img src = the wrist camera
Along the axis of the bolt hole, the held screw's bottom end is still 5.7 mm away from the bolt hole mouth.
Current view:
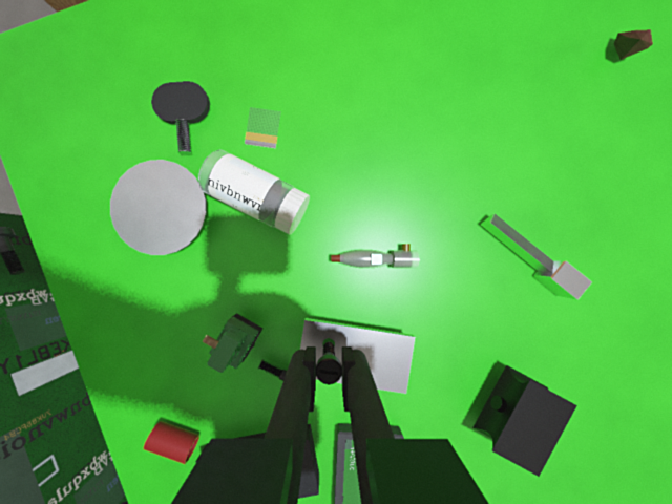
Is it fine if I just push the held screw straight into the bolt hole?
Yes. It's lined up and straight, so slide it straight in.
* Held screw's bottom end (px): (328, 347)
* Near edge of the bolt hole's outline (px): (328, 338)
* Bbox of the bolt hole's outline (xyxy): [322, 338, 335, 350]
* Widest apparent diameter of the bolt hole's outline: 13 px
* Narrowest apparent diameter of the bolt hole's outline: 12 px
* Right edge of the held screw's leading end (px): (334, 347)
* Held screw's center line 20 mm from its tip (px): (328, 359)
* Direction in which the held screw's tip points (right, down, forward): [0.00, 0.01, 1.00]
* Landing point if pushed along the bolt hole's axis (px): (328, 344)
